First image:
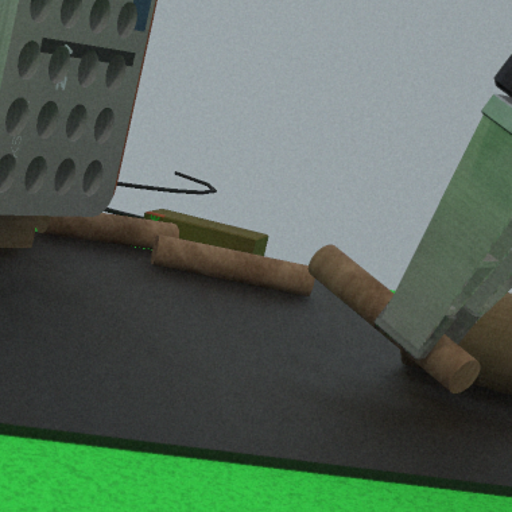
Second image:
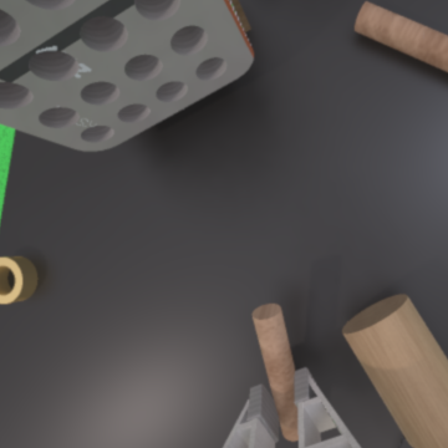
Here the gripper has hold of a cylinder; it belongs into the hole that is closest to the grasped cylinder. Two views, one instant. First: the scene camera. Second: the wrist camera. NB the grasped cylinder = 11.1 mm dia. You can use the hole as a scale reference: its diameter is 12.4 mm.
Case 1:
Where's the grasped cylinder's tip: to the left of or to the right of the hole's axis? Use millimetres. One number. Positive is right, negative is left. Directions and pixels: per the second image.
0.6
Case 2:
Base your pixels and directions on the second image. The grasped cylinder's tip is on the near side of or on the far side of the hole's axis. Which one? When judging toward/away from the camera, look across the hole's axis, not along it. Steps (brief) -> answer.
The second image: leading end at (266, 311), hole at (171, 92)
The first image: leading end at (323, 260), hole at (65, 176)
Let g be the gap along the axis, d the offset away from the second image's camera, and s the offset to the right in the second image
s ≈ 0.6 mm
In the second image it looks 79.2 mm out along the axis: 0.84 g + 0.55 d = 79.2
In the first image it looks 3.6 mm across the axis (down is positive): 0.98 d + 0.2 s = 3.6
Solving: g = 92.0 mm, d = 3.6 mm
=> Far side
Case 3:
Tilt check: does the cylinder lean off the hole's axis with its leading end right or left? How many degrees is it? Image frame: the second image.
8° right
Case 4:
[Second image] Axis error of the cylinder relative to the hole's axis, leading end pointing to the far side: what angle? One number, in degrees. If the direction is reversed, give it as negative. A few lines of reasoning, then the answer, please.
If it were straight, the cylinder would be seen about 96° from end-on
It's seen about 118° from end-on
Its back end leans 118 - 96 = 22° to the far side, so its leading end points to the near side
=> -22
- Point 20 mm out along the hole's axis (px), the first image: (117, 190)
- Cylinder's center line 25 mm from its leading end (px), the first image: (381, 308)
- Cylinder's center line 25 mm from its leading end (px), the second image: (279, 366)
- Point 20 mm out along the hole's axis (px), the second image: (191, 137)
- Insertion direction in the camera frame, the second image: [-0.40, -0.91, 0.08]
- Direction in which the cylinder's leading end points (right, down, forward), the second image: [-0.19, -0.94, -0.28]
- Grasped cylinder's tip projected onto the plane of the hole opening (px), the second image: (175, 96)
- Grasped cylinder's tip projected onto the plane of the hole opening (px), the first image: (61, 186)
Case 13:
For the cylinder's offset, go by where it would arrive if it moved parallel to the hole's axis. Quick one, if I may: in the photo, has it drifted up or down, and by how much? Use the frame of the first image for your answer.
Down, 3.6 mm
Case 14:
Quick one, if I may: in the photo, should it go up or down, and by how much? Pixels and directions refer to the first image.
Up, 3.6 mm
